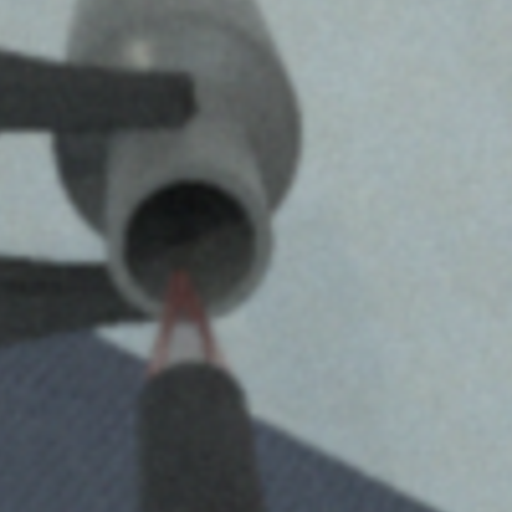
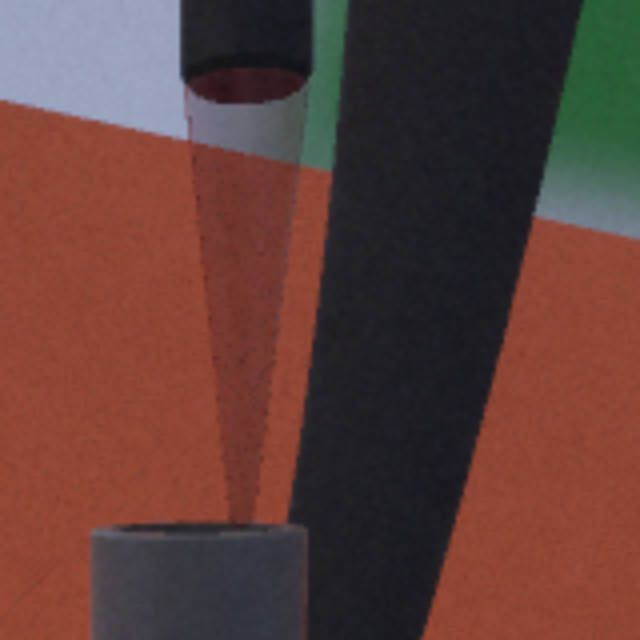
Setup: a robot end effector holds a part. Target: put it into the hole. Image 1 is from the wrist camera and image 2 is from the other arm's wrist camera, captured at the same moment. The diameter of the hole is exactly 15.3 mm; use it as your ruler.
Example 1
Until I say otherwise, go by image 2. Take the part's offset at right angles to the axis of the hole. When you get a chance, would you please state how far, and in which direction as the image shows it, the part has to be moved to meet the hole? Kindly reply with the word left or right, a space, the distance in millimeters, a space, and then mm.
left 3.7 mm
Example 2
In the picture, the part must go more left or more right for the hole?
More left
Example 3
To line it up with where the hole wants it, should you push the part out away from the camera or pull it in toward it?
Push out
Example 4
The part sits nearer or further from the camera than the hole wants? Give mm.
Nearer, 1.1 mm.
